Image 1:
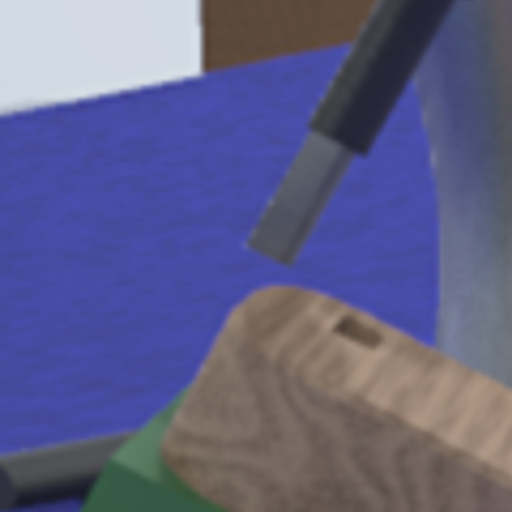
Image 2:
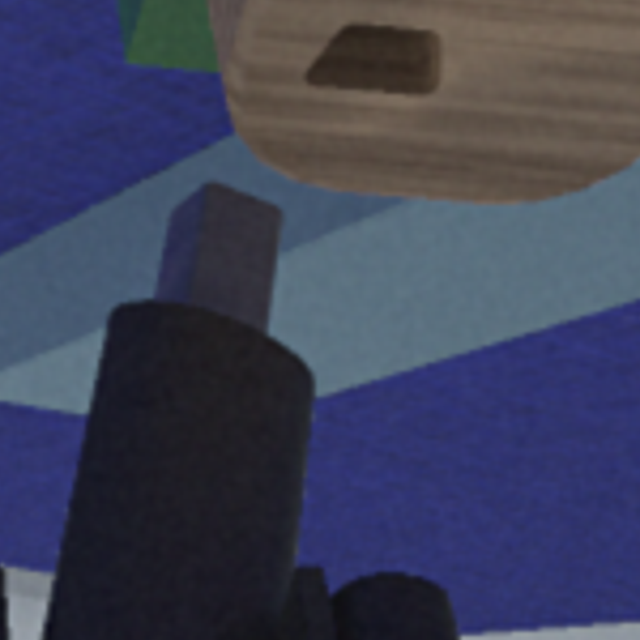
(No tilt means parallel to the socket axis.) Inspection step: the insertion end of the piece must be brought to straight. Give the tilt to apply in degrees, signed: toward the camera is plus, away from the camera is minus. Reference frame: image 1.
-13°

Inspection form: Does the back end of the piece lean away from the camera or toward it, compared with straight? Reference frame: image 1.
The back end leans 13° away from the camera.

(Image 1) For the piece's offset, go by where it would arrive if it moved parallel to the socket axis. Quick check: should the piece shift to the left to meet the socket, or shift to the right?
It should shift to the right.

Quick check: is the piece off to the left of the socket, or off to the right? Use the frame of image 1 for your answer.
It's off to the left.

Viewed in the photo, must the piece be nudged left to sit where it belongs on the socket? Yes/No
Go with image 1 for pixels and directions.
No

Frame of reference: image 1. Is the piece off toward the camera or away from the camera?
away from the camera

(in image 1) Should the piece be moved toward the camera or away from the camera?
toward the camera
